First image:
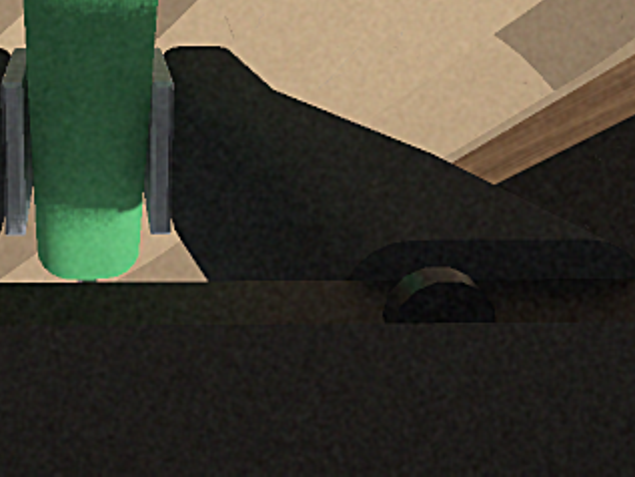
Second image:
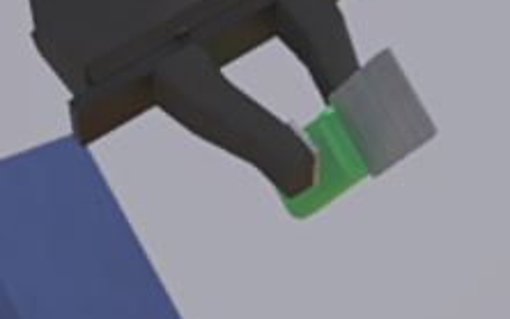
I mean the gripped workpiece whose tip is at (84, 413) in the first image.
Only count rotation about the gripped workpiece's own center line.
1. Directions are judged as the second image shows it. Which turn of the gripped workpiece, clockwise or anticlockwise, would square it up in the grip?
anticlockwise
